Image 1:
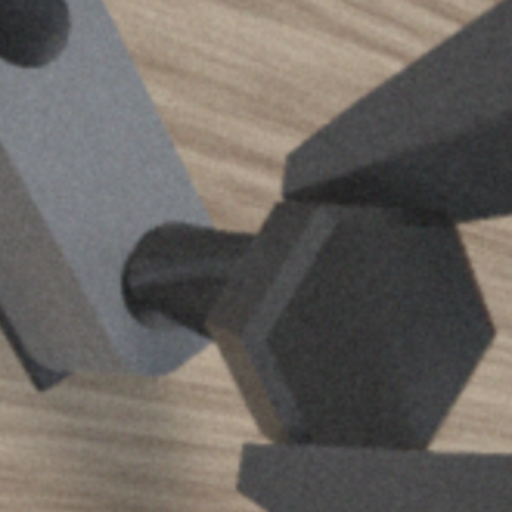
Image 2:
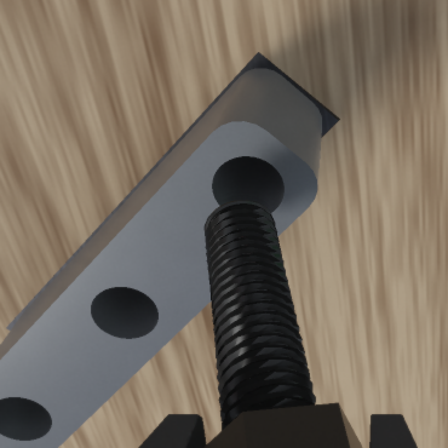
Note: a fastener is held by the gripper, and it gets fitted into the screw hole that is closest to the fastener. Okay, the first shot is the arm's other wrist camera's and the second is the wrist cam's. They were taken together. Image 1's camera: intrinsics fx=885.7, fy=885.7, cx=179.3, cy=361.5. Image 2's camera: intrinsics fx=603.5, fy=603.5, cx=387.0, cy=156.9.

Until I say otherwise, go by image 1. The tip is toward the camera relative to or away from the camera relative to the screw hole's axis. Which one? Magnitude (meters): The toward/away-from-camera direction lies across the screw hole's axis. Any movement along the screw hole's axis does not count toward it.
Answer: toward, 0.004 m

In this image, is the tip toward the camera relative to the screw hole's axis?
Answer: yes

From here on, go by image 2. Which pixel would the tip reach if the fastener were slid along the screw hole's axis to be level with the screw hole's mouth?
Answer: x=245, y=204

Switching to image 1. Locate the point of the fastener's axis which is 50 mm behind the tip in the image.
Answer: x=303, y=312

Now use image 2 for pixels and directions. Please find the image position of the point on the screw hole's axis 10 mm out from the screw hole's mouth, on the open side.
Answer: x=242, y=209

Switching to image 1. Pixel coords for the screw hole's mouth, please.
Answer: x=162, y=284

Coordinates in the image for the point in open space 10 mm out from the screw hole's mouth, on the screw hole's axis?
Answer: x=192, y=281

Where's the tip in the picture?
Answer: x=171, y=268

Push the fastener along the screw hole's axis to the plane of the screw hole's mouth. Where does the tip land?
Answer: x=143, y=272

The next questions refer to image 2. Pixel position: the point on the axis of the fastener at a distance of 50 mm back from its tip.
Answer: x=270, y=420

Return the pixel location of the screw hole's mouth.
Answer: x=248, y=188

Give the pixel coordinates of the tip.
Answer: x=239, y=224

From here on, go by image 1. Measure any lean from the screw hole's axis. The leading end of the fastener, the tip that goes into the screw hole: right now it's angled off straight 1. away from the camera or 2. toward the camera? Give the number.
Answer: 1

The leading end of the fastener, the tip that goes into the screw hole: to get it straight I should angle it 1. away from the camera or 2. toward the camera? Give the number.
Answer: 2

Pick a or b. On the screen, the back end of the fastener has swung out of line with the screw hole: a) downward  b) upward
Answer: a

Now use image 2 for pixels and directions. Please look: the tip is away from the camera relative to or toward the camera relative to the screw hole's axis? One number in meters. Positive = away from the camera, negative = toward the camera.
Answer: 0.004
